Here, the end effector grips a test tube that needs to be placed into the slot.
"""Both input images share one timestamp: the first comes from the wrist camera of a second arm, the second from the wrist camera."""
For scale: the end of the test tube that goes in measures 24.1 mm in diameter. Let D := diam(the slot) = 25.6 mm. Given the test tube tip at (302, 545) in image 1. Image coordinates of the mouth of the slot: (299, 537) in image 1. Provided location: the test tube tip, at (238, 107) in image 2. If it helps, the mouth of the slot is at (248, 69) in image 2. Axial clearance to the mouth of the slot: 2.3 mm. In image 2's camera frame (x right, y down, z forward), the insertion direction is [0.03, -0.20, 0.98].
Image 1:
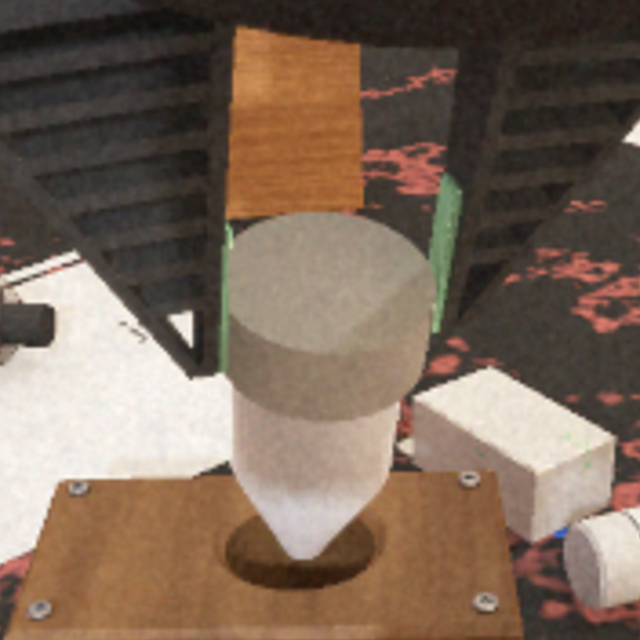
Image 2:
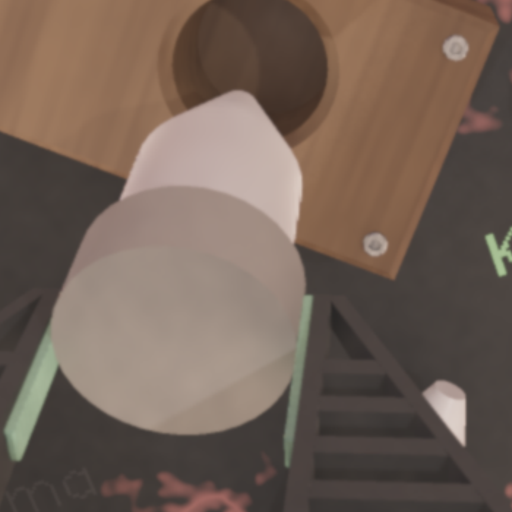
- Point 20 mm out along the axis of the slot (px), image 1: (293, 433)
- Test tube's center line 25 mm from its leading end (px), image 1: (311, 440)
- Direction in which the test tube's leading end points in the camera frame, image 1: [-0.08, 0.62, 0.78]
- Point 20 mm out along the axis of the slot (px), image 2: (228, 95)
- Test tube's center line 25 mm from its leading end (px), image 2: (214, 195)
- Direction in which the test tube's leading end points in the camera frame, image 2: [0.03, -0.49, 0.87]
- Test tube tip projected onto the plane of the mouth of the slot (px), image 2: (241, 103)
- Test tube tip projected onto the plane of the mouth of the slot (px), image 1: (303, 557)
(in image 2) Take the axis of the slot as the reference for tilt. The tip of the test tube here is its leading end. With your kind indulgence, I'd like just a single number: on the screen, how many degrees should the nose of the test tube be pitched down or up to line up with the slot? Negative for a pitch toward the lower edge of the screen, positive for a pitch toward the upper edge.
-17°
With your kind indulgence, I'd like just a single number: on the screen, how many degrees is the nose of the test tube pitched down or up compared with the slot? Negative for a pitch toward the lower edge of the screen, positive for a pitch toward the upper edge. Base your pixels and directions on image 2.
+17°
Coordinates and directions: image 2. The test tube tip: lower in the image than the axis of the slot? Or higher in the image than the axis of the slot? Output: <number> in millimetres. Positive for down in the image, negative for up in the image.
5.6
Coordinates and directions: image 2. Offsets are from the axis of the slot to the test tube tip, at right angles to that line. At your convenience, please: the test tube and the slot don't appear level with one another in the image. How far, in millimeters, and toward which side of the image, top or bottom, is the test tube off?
Toward the bottom, 5.6 mm
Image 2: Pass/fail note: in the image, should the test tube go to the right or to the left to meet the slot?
To the right
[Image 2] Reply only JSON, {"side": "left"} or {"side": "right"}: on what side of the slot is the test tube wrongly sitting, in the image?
{"side": "left"}
